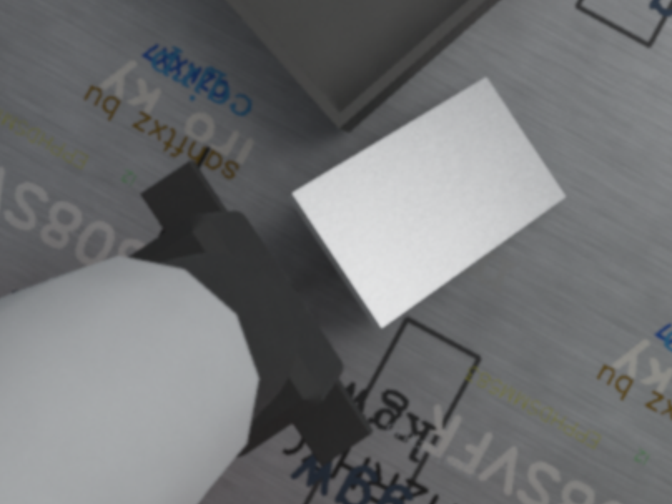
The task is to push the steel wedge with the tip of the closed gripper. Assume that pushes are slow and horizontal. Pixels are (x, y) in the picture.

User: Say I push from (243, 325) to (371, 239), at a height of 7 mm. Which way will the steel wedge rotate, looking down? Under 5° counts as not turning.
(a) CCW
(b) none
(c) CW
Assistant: b

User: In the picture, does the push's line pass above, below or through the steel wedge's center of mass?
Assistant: Through it

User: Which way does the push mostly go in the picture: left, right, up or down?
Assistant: right
